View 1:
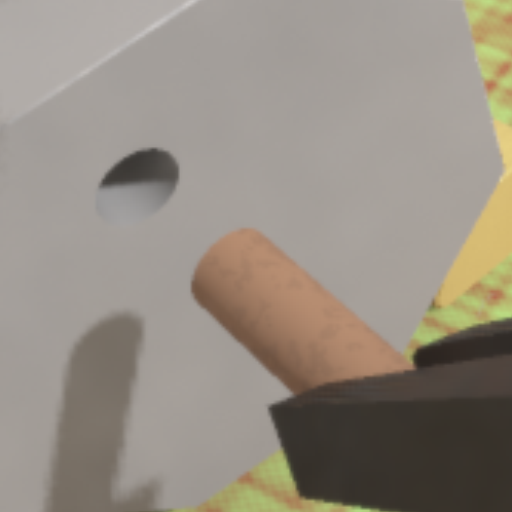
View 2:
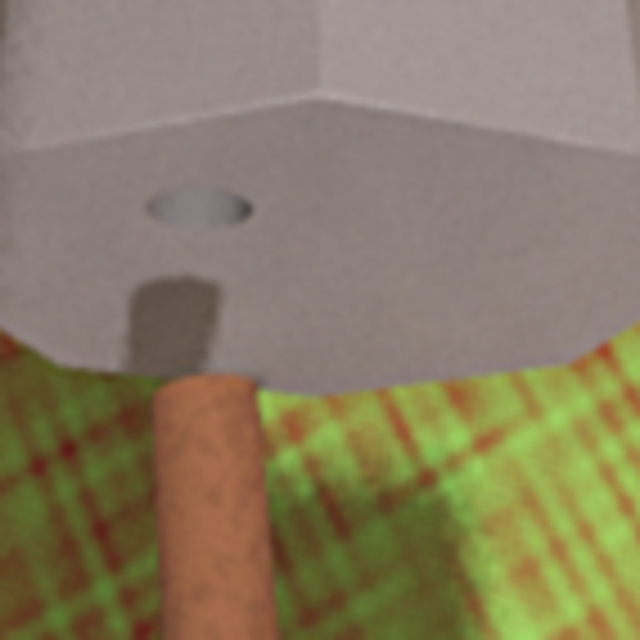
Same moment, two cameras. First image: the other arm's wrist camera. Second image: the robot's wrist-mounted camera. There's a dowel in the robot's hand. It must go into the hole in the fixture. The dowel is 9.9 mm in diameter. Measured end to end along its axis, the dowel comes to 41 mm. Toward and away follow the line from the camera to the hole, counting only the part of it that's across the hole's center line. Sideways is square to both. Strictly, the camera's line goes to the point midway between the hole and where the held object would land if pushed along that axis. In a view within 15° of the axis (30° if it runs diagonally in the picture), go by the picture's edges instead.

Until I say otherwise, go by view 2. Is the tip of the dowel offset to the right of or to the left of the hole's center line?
Right
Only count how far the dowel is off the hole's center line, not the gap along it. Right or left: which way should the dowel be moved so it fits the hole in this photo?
left
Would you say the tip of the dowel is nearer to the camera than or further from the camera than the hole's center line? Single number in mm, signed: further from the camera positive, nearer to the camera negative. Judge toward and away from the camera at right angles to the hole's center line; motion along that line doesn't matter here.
-2
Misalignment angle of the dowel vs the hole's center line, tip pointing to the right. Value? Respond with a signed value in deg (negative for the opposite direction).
-5.9
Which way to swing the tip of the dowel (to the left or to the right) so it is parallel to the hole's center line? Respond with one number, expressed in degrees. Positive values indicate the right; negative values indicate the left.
5.9
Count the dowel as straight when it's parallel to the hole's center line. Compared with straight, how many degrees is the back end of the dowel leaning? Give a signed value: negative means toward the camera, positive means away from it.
-2.3°
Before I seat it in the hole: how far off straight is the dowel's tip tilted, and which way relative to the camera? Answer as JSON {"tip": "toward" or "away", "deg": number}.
{"tip": "away", "deg": 2.3}
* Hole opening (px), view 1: (137, 187)
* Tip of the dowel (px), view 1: (229, 268)
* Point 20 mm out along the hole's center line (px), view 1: (229, 299)
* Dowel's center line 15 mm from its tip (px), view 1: (322, 352)
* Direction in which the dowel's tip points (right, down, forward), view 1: [-0.55, -0.49, 0.68]
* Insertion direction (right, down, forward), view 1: [-0.46, -0.55, 0.70]
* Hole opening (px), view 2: (199, 209)
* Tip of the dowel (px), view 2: (204, 394)
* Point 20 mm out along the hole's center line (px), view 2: (190, 429)
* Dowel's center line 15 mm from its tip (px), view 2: (216, 581)
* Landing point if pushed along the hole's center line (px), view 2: (211, 201)
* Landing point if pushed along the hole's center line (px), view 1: (148, 171)
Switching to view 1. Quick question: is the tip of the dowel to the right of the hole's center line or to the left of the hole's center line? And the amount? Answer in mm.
Right, 2 mm
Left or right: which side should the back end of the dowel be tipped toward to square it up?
Left
